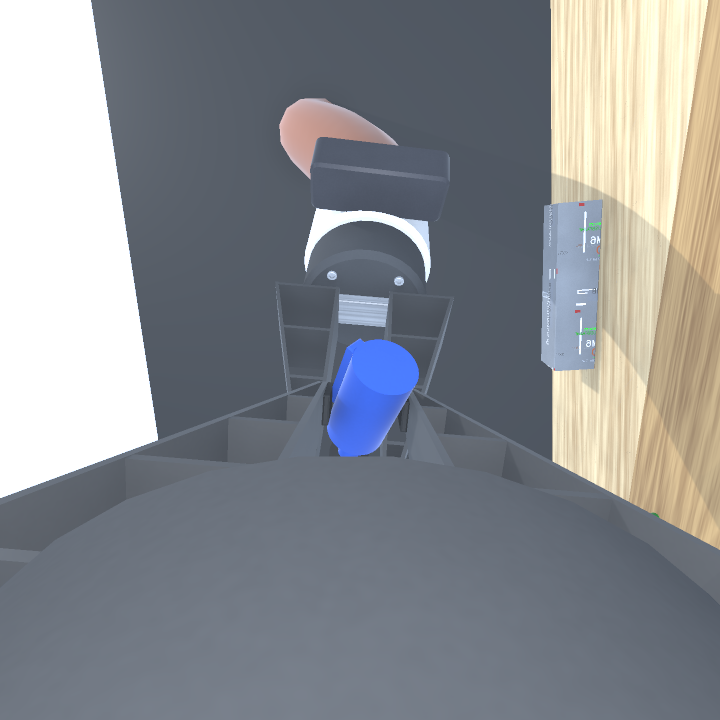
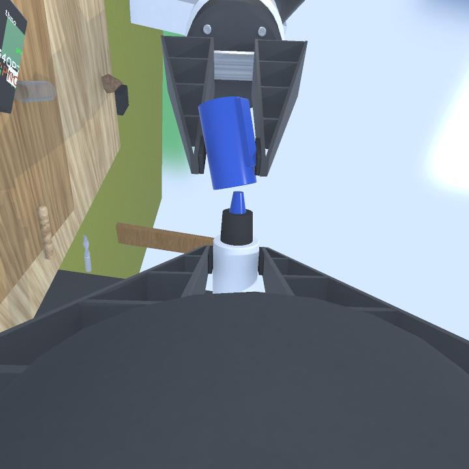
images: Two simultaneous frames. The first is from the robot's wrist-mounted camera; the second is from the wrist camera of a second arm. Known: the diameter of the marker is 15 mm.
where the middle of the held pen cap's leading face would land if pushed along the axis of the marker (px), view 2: (234, 192)
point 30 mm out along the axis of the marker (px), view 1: (355, 366)
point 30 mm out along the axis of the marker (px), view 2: (241, 119)
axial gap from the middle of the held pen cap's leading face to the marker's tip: 2.5 mm
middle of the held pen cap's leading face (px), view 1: (355, 429)

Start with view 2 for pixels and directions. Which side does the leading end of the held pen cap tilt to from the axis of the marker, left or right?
right
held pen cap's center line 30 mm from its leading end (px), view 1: (381, 375)
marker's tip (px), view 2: (238, 192)
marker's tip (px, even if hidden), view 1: (350, 433)
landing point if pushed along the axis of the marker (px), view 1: (355, 434)
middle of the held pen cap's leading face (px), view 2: (234, 186)

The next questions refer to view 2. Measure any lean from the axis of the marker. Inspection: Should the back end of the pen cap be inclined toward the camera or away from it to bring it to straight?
The back end should be inclined 9° toward the camera.
